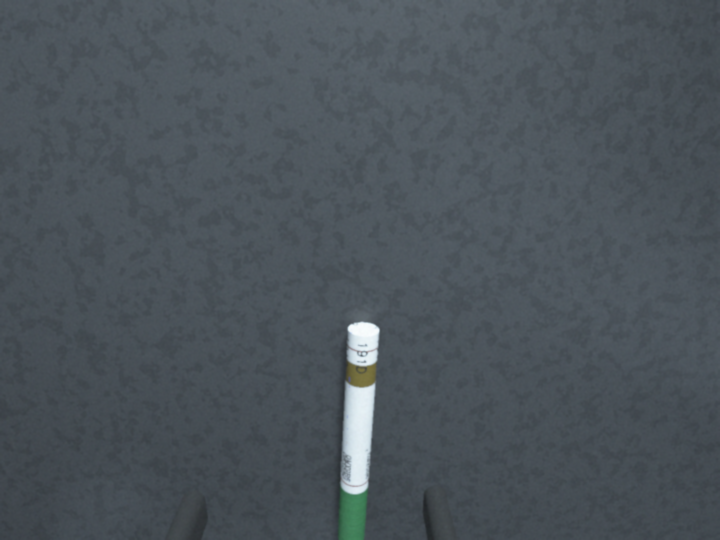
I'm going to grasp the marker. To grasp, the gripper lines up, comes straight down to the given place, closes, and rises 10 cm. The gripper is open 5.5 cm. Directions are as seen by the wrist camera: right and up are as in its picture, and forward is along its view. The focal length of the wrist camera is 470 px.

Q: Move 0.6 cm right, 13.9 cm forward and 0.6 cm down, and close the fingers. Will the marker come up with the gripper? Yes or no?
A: Yes

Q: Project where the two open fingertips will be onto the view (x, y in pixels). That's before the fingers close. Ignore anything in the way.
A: (301, 389) and (400, 387)

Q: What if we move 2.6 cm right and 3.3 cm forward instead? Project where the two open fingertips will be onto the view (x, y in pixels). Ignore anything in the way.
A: (320, 454) and (488, 450)

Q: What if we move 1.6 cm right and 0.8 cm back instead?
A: (261, 522) and (491, 516)
